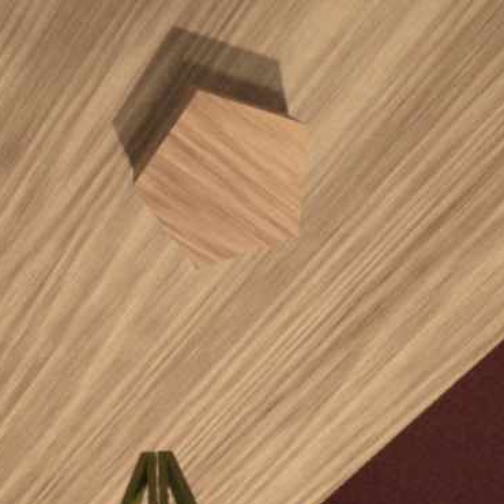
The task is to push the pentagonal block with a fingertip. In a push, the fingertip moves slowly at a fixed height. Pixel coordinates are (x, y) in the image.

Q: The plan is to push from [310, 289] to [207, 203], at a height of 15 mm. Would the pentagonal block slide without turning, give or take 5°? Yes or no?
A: No
